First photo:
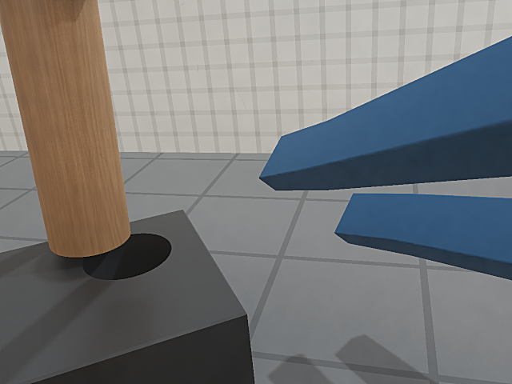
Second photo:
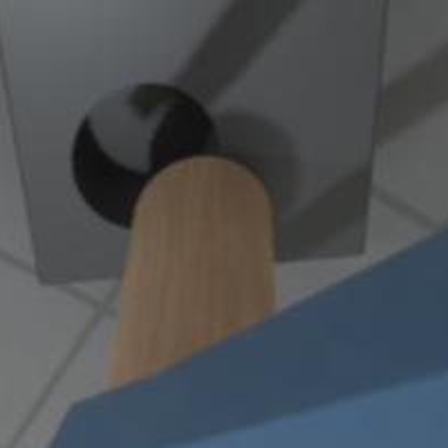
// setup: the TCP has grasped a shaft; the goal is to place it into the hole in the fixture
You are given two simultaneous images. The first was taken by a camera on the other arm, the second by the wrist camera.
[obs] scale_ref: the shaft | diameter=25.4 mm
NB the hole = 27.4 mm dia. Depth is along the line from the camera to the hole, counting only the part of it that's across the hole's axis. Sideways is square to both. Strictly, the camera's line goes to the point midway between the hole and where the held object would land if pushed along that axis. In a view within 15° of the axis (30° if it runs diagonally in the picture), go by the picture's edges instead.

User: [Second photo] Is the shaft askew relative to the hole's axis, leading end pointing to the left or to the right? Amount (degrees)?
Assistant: Right, 4°
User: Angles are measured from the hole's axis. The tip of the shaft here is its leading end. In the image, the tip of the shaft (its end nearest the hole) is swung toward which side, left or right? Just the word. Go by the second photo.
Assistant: right
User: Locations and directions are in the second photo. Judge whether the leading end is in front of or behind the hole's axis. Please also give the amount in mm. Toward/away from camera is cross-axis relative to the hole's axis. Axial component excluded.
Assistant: Behind, 11.6 mm
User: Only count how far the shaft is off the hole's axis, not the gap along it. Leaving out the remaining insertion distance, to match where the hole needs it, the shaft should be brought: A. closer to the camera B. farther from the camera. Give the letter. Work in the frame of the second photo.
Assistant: A
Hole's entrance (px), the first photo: (127, 254)
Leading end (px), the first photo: (90, 237)
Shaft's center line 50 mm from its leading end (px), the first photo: (62, 82)
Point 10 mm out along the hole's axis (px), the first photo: (121, 226)
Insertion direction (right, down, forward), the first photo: [0.08, 0.91, 0.41]
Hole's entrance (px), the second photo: (144, 160)
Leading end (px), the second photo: (201, 223)
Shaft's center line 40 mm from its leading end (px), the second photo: (194, 341)
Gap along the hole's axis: 3.1 mm
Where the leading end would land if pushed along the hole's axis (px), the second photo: (201, 215)
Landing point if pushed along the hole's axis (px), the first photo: (92, 245)
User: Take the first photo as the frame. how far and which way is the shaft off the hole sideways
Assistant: 9.7 mm left
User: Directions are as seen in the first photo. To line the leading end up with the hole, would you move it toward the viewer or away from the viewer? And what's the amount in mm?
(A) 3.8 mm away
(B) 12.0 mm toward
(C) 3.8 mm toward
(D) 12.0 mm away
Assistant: B
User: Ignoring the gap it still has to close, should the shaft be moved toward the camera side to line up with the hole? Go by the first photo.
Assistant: Yes
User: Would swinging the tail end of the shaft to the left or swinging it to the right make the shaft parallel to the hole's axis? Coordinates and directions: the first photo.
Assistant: Left
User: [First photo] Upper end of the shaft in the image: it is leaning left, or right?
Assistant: right
